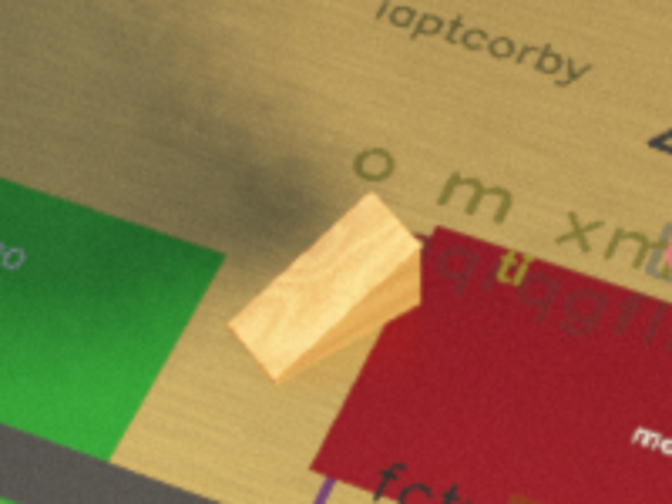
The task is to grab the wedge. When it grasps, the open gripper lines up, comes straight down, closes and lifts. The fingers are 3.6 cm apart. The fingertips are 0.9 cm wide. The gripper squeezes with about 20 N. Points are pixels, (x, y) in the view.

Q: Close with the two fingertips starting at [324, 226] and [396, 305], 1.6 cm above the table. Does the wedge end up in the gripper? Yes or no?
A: Yes
